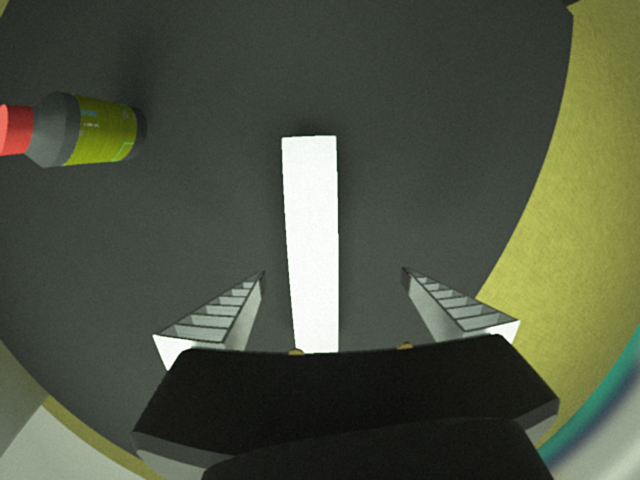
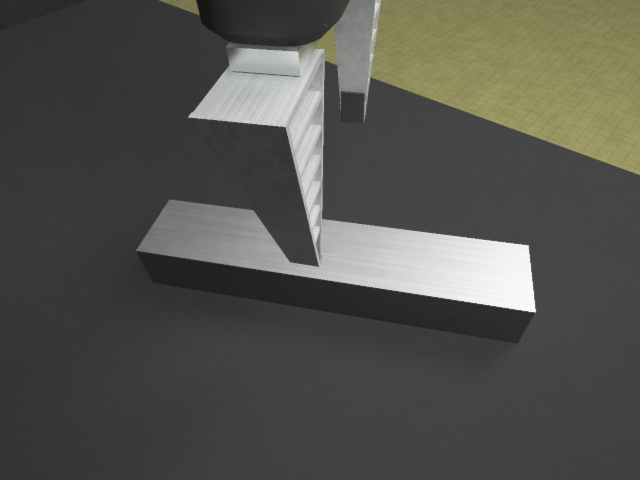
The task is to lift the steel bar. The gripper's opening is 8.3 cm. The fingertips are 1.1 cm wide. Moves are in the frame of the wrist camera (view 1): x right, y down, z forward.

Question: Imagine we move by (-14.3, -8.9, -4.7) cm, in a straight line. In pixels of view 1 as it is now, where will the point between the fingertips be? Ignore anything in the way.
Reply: (100, 131)

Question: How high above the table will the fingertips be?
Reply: 6.9 cm

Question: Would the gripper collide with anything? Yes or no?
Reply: Yes

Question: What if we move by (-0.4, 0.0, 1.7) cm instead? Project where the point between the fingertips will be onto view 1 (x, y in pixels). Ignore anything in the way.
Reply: (327, 273)

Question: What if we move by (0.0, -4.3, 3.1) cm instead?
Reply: (332, 211)

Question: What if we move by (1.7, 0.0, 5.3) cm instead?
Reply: (351, 267)

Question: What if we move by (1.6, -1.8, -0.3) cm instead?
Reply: (362, 247)
